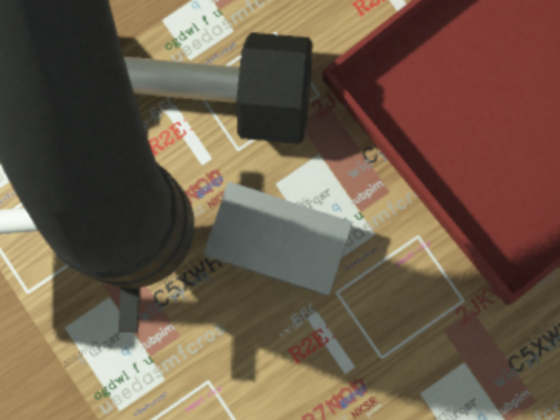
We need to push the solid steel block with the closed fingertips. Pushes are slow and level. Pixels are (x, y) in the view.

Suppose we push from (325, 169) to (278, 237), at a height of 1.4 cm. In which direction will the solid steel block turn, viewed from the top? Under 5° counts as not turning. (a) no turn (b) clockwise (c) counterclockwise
a
